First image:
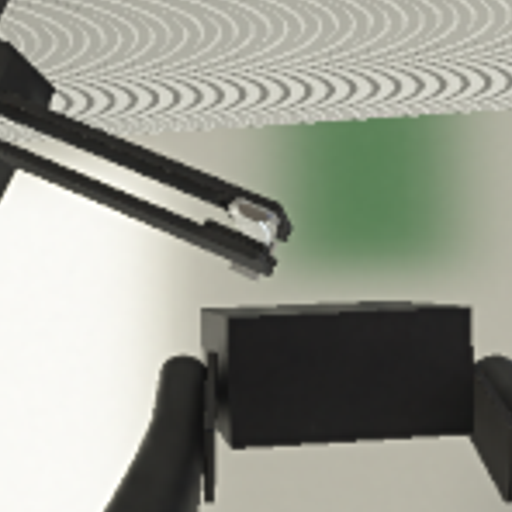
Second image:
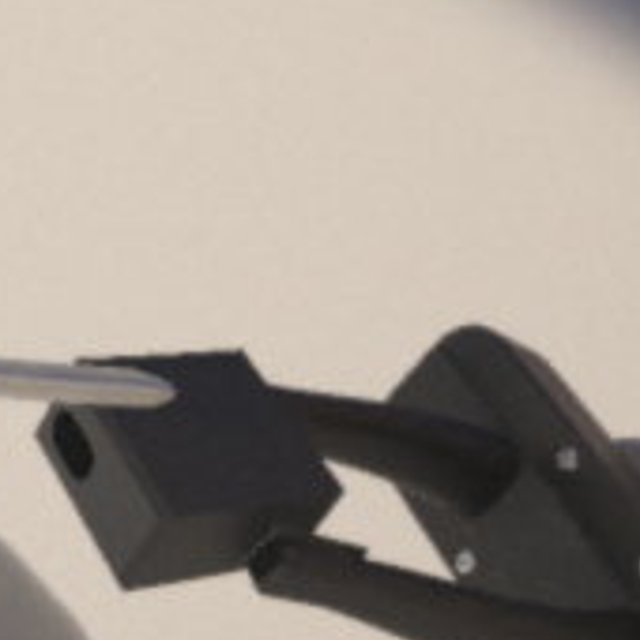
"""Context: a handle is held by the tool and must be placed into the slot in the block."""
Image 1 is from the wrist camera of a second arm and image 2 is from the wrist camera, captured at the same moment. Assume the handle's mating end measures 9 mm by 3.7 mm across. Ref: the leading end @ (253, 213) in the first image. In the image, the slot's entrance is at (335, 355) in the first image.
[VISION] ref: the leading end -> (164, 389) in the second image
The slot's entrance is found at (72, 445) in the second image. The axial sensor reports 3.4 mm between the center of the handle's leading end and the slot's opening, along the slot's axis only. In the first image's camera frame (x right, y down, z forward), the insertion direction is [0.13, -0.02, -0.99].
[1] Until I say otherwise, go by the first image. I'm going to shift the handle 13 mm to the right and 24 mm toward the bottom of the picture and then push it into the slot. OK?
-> No. Tilt the handle's tail end 9.6 degrees to the left, pivoting on its leading end. Turn it 26.9 degrees clockwise, as seen from its tail end. Then make that move, and guide it straight in.
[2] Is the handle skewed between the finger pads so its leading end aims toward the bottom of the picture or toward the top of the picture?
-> down
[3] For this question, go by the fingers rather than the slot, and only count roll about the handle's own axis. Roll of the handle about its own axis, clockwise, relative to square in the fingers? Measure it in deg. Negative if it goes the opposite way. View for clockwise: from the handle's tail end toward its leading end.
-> -0.2
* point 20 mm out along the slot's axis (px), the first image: (310, 347)
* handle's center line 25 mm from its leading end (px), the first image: (255, 222)
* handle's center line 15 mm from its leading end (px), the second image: (66, 383)
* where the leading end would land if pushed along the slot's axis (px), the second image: (183, 388)
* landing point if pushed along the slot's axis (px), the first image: (256, 212)
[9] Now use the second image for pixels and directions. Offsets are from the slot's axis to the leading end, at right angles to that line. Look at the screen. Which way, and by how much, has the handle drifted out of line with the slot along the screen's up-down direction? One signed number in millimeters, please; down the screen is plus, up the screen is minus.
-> -7 mm
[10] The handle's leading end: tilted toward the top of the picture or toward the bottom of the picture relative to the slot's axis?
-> down
